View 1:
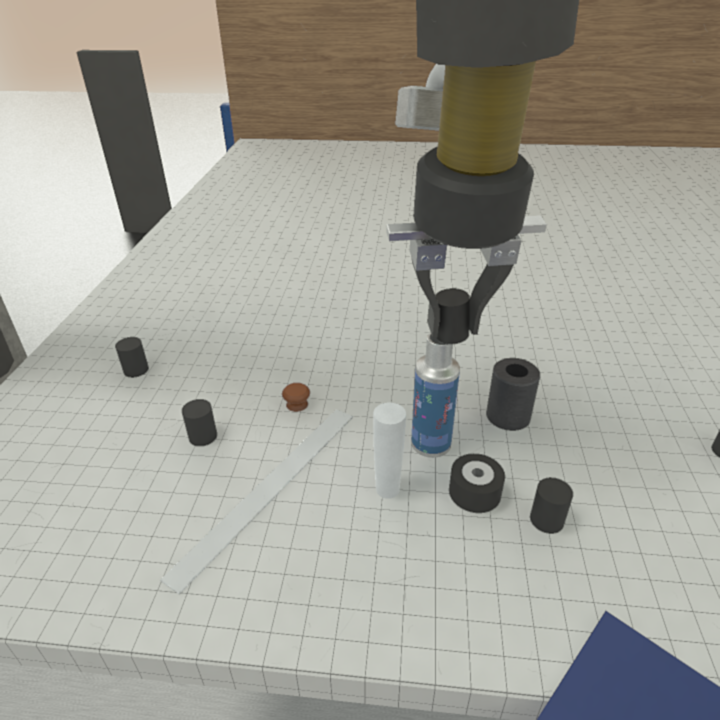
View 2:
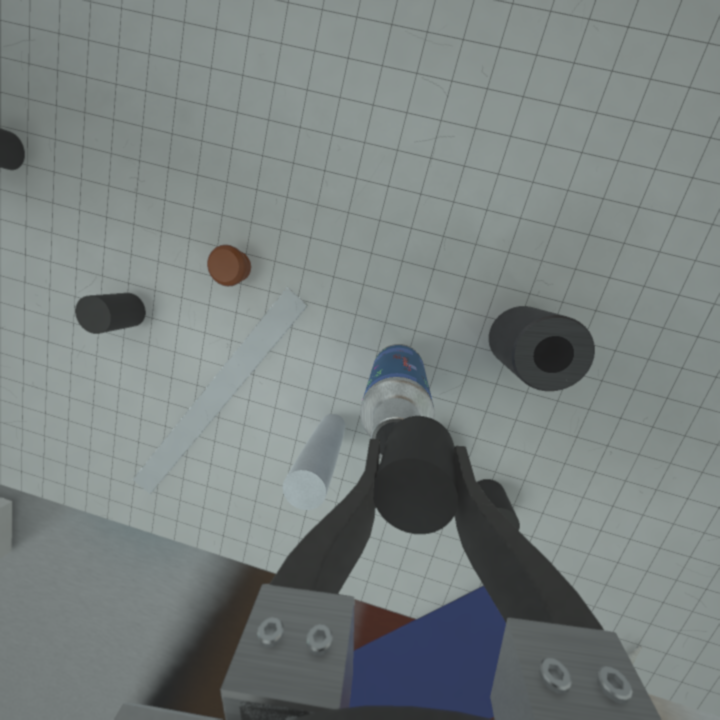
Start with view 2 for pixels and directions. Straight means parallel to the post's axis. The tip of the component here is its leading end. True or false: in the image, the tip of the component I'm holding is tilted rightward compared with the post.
True
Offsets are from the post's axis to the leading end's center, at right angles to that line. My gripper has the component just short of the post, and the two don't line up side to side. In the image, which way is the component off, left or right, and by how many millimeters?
Right, 8.2 mm
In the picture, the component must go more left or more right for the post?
More left
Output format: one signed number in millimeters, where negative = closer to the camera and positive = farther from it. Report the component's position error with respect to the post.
0.9
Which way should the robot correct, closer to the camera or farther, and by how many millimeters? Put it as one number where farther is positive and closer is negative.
-0.9 mm
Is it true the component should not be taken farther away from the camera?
Yes
